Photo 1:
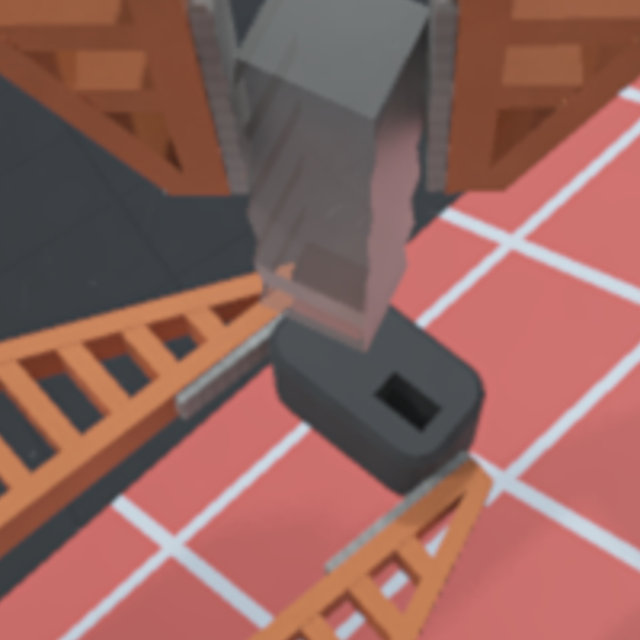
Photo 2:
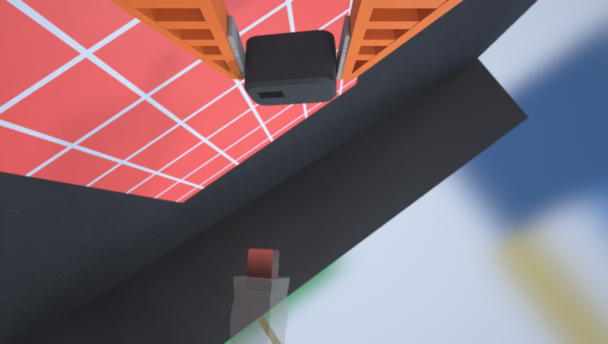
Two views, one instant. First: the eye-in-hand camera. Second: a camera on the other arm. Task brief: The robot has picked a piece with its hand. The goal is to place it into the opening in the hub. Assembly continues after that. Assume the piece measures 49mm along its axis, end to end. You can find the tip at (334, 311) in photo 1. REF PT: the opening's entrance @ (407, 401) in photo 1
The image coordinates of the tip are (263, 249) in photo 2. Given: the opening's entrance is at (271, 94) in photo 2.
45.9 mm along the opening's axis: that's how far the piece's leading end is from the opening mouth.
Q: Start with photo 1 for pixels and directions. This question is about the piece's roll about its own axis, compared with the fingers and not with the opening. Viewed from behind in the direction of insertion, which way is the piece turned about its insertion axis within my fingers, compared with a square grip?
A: Clockwise
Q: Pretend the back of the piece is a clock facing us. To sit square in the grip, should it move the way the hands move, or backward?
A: It should move backward, 26°.
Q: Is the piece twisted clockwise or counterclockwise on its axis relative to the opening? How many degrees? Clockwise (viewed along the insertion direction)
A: counterclockwise, 14 deg
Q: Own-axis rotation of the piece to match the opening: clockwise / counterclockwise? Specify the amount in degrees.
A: clockwise, 14 deg
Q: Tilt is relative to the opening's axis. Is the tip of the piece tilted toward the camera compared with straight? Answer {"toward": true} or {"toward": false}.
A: {"toward": false}
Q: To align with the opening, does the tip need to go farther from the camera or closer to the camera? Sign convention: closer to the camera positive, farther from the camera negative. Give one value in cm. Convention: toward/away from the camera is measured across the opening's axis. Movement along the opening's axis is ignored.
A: -0.7
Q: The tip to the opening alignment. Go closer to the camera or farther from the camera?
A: farther
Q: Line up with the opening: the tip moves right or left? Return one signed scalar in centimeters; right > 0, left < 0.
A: 0.8
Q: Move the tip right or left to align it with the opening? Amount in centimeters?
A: right, 0.8 cm
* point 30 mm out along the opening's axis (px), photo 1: (417, 308)
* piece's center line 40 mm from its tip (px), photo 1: (334, 103)
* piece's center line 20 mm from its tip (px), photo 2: (258, 336)
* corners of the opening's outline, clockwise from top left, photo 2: (256, 92), (282, 91), (285, 96), (260, 98)
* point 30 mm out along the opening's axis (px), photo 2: (268, 192)
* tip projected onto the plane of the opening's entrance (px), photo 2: (268, 77)
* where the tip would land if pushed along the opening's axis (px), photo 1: (339, 455)
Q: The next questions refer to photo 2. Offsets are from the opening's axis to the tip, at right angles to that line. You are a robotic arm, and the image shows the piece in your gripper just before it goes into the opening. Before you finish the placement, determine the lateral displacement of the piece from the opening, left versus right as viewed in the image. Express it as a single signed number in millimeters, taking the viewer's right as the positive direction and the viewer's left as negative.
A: -1 mm
